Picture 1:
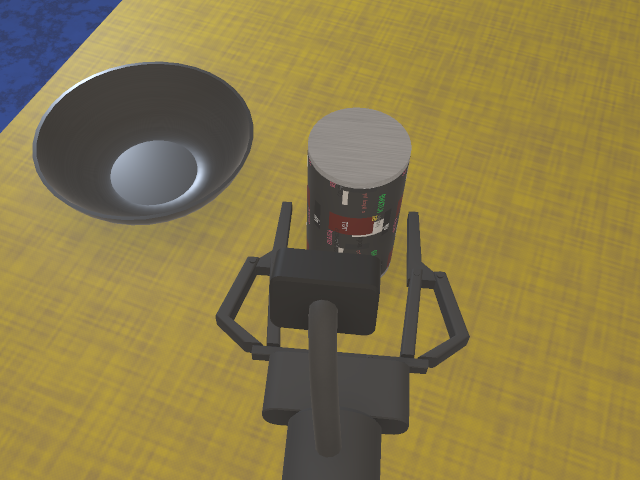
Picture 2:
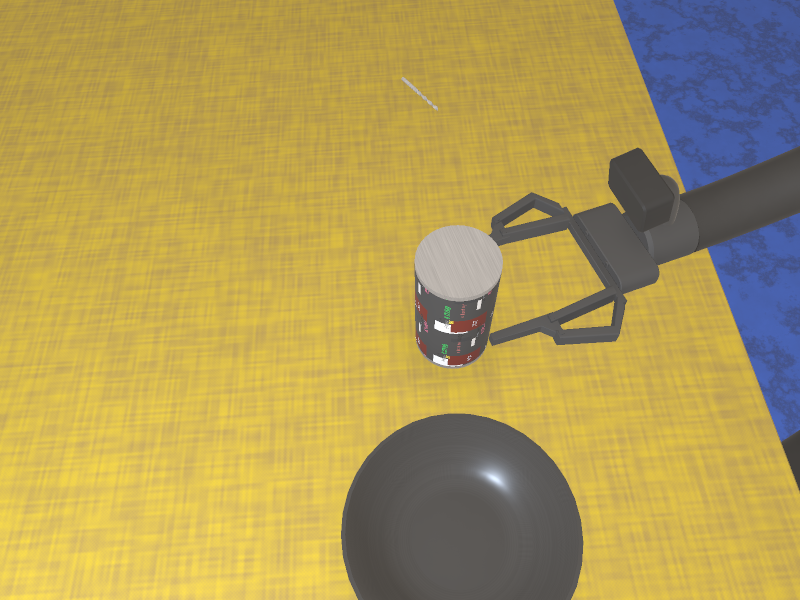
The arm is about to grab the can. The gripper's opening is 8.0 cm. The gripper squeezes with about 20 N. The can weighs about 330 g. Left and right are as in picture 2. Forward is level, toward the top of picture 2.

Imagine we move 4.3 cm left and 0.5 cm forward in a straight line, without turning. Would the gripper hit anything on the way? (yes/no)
yes
